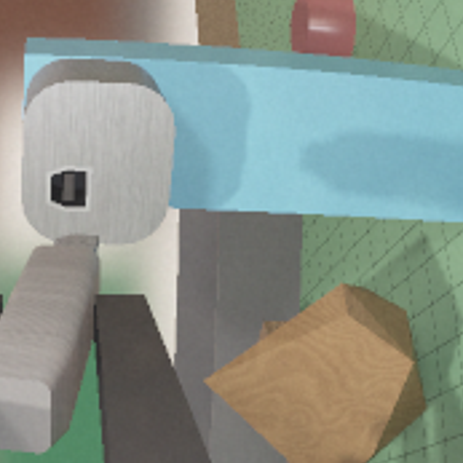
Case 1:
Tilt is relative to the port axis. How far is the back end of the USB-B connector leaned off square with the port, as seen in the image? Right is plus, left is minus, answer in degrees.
-10.3°

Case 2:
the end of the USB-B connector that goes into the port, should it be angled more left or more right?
left

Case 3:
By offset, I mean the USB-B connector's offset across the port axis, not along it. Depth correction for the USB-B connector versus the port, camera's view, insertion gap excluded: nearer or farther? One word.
farther

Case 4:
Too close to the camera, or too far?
Too close.
